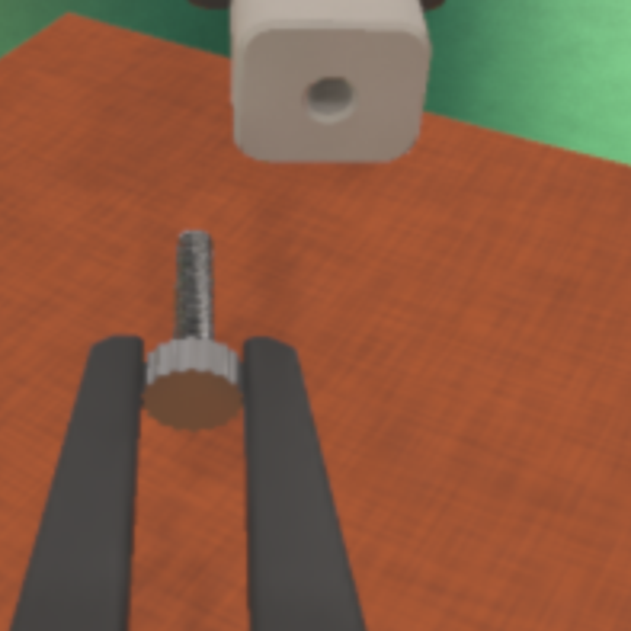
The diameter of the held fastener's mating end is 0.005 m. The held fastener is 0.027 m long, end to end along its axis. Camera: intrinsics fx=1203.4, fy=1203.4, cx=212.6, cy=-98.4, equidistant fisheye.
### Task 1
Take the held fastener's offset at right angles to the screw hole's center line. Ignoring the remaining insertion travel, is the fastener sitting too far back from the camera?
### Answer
Yes.
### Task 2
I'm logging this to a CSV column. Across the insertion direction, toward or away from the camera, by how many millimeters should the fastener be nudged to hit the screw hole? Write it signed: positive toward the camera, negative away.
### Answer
21.4
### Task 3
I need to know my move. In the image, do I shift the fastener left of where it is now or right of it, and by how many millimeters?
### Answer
Right of it, 18.1 mm
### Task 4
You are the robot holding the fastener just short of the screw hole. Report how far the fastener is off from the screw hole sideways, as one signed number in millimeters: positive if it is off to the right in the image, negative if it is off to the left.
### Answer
-18.1 mm
